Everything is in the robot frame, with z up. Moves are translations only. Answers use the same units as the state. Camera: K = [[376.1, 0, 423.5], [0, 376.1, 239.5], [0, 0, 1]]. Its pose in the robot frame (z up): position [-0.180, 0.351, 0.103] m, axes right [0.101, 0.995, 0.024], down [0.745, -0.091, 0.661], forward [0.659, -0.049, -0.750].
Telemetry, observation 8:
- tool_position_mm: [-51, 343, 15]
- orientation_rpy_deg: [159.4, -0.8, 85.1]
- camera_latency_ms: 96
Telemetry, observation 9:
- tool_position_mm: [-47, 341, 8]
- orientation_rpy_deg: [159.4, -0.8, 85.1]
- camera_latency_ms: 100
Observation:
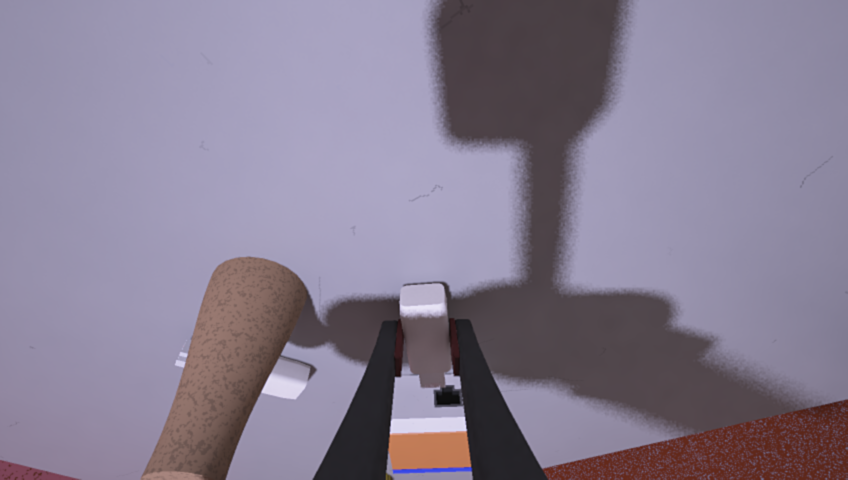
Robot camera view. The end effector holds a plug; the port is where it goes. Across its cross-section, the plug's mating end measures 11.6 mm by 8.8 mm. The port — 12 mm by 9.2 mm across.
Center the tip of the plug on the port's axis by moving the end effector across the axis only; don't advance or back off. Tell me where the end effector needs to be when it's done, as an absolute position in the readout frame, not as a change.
[-46, 349, 8]
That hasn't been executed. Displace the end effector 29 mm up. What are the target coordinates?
[-47, 341, 37]
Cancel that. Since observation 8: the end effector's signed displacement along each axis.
[4, -2, -7]
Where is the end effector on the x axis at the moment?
-47
